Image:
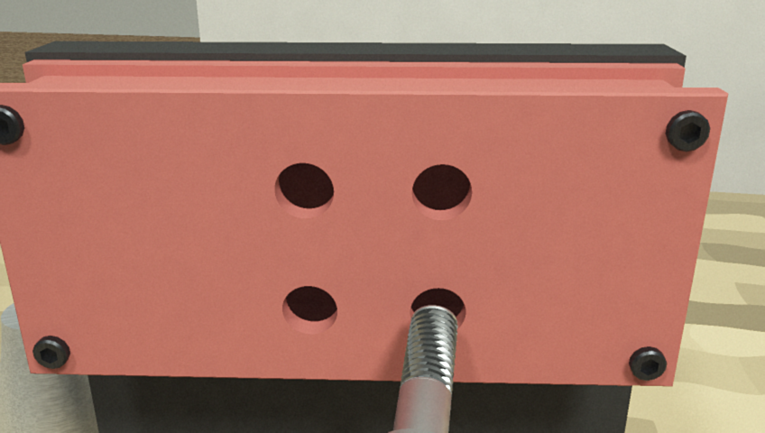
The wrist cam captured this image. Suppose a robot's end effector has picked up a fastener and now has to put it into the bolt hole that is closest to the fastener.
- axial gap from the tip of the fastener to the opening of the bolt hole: 3.9 mm
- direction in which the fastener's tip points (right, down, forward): [0.14, -0.58, 0.80]
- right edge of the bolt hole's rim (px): x=465, y=311

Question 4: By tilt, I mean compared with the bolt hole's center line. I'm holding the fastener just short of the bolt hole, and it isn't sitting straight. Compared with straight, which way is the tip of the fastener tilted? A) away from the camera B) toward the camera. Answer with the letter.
B

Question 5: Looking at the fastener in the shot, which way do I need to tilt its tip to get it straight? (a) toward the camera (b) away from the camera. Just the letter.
b
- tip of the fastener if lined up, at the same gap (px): x=438, y=324
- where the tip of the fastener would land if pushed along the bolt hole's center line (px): x=433, y=309
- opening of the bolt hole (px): x=437, y=312
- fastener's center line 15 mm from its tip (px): x=425, y=391

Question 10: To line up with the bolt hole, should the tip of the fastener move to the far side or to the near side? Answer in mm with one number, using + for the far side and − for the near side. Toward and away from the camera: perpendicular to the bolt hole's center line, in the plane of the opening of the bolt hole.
0.6

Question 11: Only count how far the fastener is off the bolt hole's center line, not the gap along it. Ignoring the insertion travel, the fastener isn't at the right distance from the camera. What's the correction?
Move it farther from the camera.
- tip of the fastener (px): x=434, y=321
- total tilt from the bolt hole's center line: 14°
